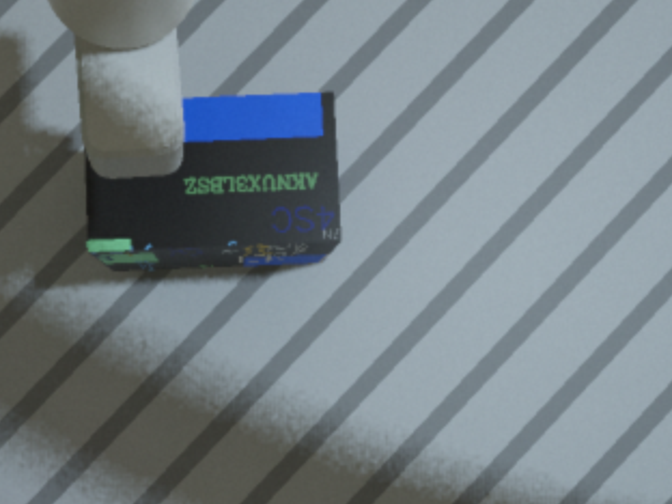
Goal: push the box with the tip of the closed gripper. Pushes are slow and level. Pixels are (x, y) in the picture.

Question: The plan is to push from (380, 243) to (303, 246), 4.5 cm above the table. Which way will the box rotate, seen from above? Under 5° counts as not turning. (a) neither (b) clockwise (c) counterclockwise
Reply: b
